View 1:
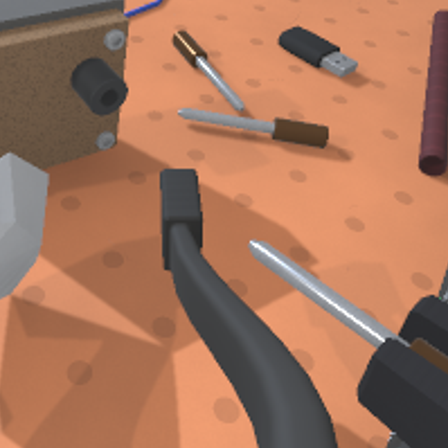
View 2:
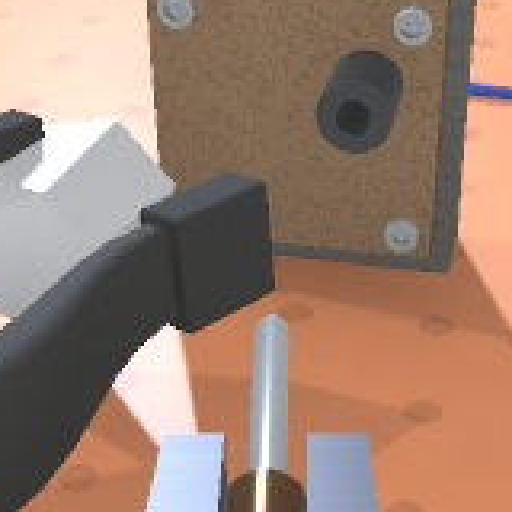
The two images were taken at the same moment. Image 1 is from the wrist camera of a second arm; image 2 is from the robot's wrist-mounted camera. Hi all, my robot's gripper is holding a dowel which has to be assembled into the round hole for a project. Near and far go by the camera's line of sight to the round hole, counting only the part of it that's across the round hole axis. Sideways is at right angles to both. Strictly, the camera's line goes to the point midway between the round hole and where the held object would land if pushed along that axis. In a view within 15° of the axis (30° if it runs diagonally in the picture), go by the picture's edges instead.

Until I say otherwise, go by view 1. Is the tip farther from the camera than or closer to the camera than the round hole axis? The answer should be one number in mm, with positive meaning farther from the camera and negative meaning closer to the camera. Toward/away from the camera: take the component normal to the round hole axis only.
-1

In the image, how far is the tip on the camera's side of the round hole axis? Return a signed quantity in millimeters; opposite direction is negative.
1

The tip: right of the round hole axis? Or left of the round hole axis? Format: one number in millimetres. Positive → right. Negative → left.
2

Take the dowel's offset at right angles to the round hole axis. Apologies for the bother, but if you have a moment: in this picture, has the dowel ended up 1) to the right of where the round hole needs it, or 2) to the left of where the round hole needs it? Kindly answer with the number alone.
1

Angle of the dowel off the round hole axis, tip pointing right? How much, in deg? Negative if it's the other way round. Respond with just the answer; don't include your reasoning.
-11

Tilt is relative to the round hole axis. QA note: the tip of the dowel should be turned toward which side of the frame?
Right

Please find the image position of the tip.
[250, 243]

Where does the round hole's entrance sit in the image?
[109, 98]

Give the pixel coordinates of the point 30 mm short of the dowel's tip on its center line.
[368, 328]

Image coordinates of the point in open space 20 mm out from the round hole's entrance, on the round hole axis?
[144, 136]

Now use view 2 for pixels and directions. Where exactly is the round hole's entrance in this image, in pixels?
[353, 118]

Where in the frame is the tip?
[272, 320]

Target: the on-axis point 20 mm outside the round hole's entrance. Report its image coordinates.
[331, 172]

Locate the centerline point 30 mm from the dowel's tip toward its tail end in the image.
[267, 455]

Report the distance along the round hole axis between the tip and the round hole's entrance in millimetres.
65 mm

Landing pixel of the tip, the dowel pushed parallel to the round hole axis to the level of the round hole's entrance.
[358, 109]

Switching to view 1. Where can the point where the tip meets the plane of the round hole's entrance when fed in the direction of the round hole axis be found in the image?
[112, 93]

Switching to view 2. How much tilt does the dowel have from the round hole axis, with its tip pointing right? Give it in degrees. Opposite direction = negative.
-10

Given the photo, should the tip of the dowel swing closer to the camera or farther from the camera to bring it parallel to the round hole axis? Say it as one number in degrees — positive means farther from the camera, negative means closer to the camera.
-7

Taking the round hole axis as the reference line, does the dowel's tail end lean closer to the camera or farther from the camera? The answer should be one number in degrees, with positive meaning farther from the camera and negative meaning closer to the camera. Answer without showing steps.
-7
